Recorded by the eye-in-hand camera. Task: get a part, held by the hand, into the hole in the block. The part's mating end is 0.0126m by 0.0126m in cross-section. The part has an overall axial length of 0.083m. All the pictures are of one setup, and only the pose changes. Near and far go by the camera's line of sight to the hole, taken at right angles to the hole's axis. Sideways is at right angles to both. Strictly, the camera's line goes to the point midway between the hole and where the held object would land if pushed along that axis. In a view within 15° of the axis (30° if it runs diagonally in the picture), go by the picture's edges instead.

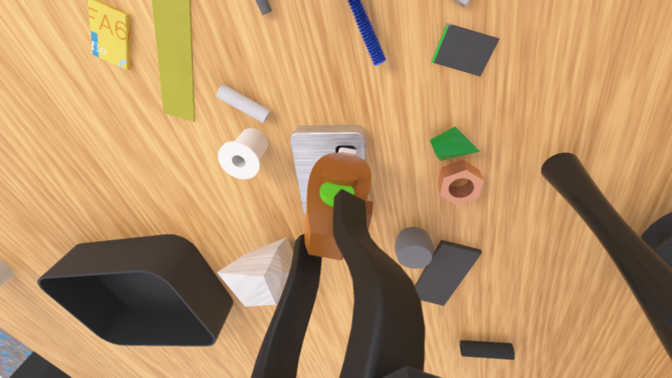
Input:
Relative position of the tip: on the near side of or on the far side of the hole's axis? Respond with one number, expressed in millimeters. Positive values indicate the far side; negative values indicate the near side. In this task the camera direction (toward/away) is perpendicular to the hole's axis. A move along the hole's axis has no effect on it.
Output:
-0.5
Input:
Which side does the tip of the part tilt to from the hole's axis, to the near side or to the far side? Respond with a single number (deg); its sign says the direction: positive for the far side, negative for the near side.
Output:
0.1
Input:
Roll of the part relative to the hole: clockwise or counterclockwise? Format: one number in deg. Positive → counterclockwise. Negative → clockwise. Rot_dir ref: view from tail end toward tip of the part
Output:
-11.1
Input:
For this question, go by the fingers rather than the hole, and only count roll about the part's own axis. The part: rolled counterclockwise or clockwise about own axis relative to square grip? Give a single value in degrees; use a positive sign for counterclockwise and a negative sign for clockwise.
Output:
27.1
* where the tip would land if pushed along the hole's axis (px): [348, 154]
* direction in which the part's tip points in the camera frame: [0.15, -0.58, 0.80]

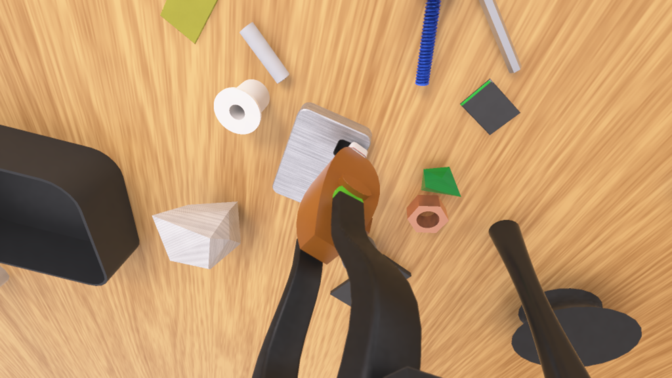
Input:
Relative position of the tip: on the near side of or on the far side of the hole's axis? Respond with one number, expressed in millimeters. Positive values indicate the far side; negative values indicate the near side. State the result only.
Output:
-1.4
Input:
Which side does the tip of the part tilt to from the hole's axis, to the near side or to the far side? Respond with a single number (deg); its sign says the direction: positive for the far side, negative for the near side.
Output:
-5.4
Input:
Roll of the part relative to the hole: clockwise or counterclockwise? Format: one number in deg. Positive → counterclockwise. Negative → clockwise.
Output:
-11.4
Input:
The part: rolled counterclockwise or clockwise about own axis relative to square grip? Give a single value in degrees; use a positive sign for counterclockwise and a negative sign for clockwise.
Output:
-0.2
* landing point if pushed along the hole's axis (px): [356, 150]
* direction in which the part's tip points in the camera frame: [0.24, -0.63, 0.74]

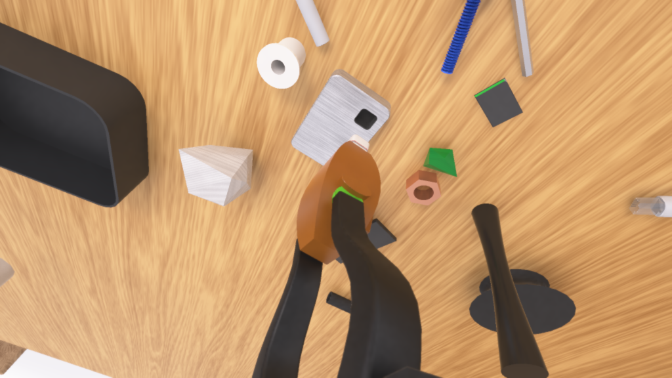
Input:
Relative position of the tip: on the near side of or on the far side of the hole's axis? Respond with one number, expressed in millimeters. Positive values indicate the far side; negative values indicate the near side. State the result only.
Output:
-1.7
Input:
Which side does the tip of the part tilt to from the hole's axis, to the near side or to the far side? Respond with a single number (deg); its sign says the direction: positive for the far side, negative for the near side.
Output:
-6.5
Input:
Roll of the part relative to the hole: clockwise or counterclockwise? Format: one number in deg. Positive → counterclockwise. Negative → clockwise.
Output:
-1.2
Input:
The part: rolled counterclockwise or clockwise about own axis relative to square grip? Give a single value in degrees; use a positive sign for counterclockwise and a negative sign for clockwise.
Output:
0.0
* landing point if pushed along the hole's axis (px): [364, 117]
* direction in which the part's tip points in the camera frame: [0.25, -0.70, 0.67]

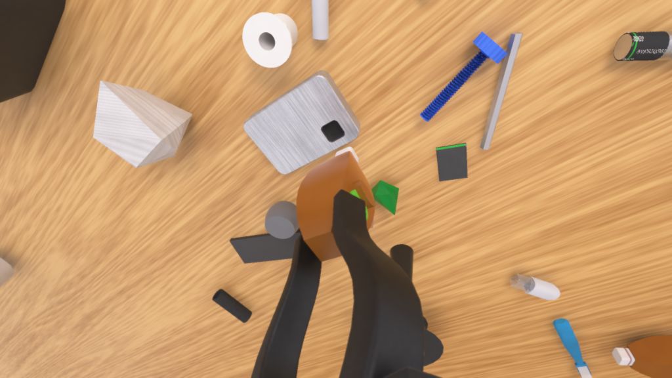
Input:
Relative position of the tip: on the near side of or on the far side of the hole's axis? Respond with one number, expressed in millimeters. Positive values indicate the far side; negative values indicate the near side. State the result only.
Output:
5.7
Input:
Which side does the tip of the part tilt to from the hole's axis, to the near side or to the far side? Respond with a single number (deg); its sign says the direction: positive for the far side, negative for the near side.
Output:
-0.1
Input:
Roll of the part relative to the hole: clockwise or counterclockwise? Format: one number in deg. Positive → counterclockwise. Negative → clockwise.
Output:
-3.1
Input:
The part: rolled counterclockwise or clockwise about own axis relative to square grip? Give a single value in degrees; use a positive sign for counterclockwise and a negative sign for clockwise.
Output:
-26.4
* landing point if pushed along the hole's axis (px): [350, 144]
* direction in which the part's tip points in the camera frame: [0.15, -0.58, 0.80]

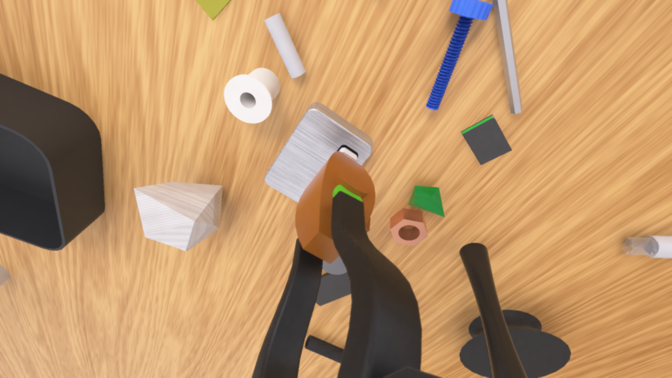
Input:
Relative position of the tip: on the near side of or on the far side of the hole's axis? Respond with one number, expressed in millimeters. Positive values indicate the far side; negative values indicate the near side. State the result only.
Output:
0.0
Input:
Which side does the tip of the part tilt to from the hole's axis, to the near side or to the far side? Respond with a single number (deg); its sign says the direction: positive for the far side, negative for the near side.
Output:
0.0
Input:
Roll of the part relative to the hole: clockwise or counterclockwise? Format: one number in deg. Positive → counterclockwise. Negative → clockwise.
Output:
0.0
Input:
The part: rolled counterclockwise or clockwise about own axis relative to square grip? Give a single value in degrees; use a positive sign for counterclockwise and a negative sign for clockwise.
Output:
0.0
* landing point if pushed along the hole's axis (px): [345, 156]
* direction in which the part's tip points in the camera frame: [0.14, -0.58, 0.80]

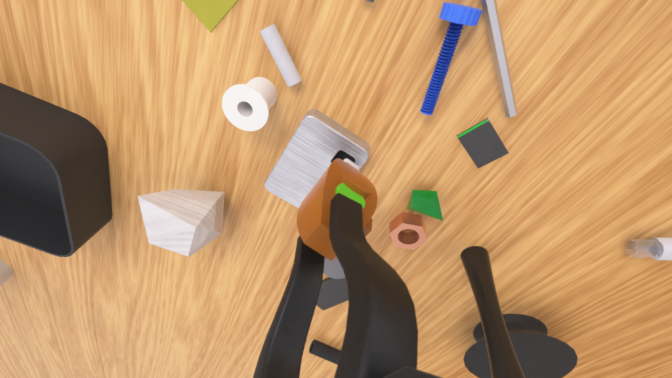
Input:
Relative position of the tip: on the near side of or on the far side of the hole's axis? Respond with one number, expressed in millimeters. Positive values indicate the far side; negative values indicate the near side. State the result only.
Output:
3.0
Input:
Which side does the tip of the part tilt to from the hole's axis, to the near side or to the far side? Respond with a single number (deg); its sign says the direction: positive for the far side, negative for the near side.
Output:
7.8
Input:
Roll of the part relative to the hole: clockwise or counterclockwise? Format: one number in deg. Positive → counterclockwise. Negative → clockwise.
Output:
-1.6
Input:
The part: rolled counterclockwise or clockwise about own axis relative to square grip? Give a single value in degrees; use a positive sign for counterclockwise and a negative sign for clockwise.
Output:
0.3
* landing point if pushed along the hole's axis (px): [348, 166]
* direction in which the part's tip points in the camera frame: [0.15, -0.46, 0.88]

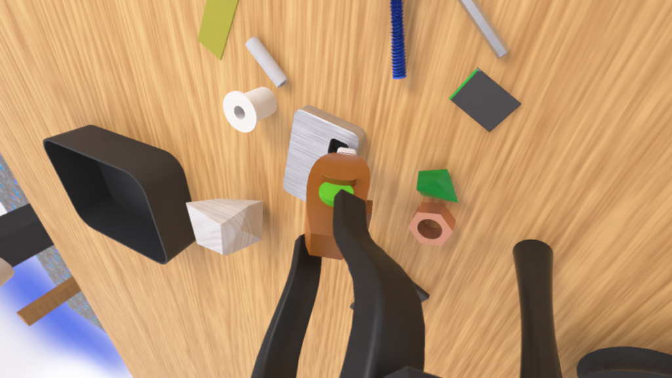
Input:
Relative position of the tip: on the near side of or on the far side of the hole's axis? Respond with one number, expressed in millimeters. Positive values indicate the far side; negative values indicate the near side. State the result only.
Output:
-3.3
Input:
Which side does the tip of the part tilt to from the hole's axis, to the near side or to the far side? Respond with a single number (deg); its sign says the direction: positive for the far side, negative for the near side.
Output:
9.2
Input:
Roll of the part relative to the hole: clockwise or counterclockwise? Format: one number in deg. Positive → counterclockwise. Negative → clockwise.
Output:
8.1
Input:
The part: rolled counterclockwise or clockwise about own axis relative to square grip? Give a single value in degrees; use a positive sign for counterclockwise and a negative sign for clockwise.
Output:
28.3
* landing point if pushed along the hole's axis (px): [347, 154]
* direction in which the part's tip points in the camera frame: [0.14, -0.58, 0.80]

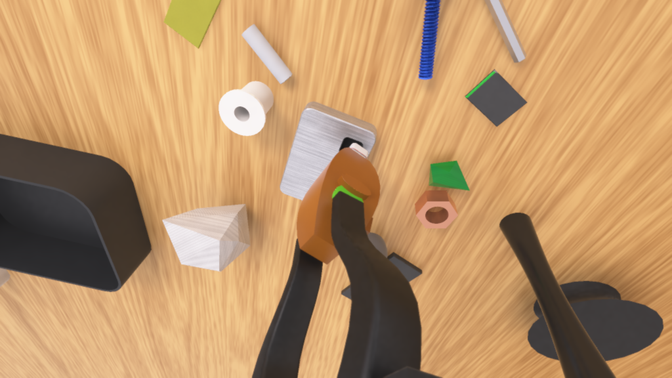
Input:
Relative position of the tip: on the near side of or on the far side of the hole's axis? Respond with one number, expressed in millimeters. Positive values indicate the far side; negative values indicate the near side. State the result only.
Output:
1.1
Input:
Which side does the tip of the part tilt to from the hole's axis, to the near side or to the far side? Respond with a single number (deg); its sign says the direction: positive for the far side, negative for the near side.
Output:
-4.8
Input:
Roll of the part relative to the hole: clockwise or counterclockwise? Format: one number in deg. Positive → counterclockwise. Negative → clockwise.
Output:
-12.7
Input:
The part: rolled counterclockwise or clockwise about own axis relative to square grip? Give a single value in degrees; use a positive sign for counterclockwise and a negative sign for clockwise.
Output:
1.0
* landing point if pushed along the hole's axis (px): [356, 151]
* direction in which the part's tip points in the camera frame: [0.25, -0.62, 0.74]
